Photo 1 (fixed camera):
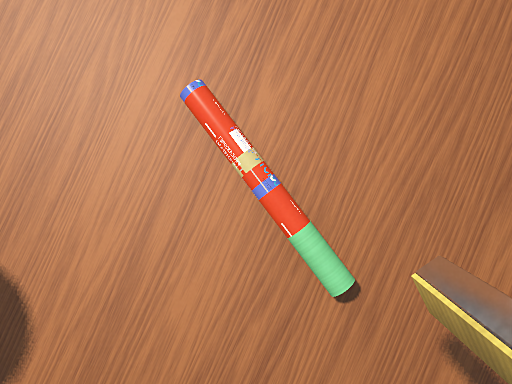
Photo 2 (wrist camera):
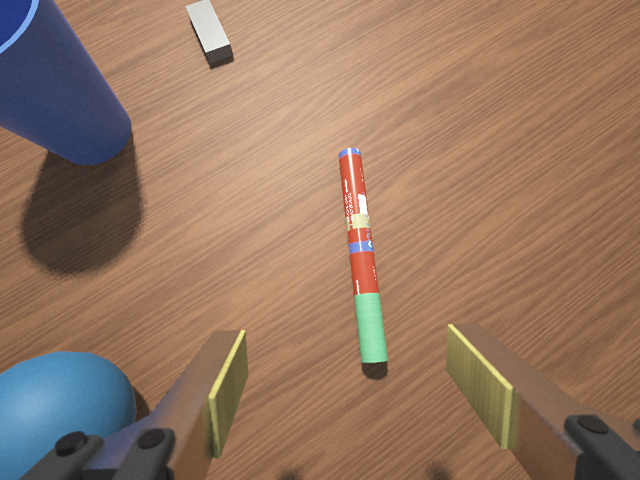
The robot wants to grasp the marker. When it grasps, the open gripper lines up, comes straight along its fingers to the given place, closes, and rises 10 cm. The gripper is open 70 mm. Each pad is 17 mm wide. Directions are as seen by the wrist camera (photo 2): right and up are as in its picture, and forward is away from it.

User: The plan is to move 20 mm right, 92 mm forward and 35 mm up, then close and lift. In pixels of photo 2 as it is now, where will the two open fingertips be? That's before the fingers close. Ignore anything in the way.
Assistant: [311, 247] and [422, 244]

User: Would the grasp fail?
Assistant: Yes
